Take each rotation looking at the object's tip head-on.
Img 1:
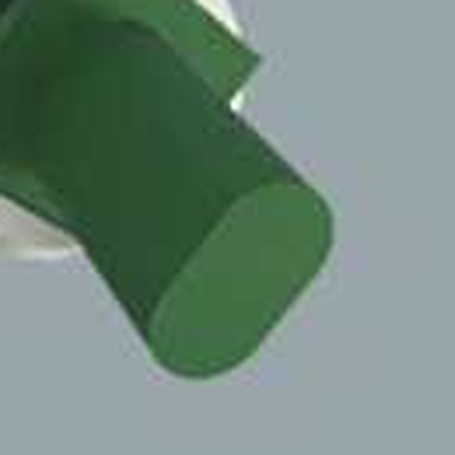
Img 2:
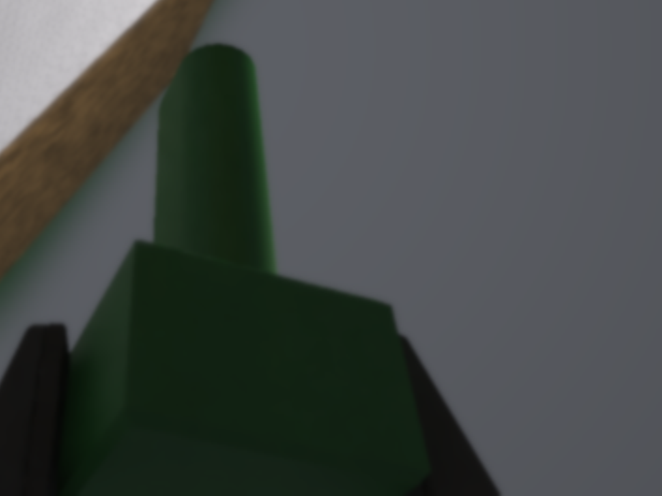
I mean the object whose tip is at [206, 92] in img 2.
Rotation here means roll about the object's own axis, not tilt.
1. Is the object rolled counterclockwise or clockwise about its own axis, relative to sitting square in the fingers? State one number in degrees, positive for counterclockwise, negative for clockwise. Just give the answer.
+19.4

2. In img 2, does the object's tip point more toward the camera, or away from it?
away

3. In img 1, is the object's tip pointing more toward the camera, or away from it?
toward
